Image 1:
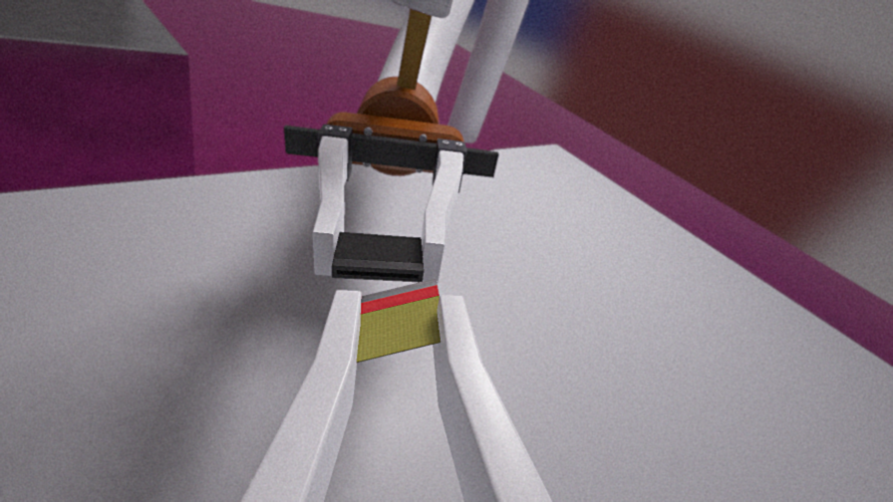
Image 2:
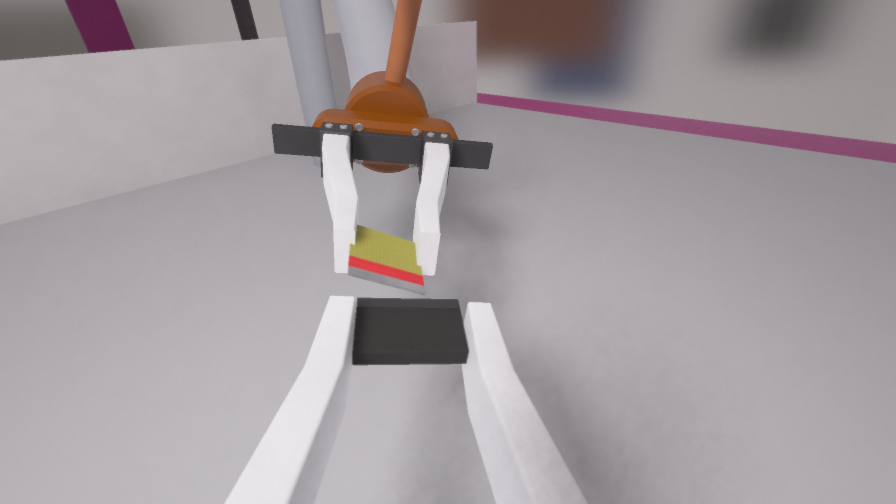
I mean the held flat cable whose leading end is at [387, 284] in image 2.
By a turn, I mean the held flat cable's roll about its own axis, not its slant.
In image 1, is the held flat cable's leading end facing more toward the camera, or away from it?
Away
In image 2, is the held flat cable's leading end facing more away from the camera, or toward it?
Toward
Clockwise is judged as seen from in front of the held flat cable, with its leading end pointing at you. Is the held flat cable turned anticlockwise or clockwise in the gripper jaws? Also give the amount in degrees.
Clockwise, 19.2°
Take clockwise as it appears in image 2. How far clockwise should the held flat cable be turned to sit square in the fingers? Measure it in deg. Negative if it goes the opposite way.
-19.2
